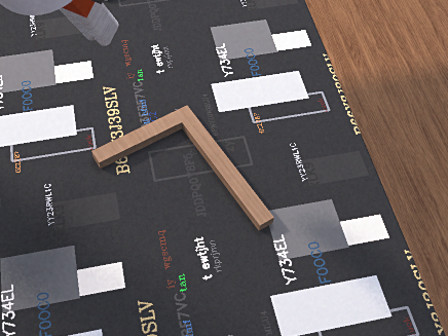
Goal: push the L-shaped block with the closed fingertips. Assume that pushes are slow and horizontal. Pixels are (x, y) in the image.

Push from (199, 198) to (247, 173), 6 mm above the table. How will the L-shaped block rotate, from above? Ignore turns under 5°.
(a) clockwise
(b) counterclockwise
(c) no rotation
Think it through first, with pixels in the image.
In the image, it goes mostly right.
The center of mass is at (189, 155).
The push's line passes below the center of mass.
Pushing right, below the center of mass, turns it counterclockwise.
Answer: b
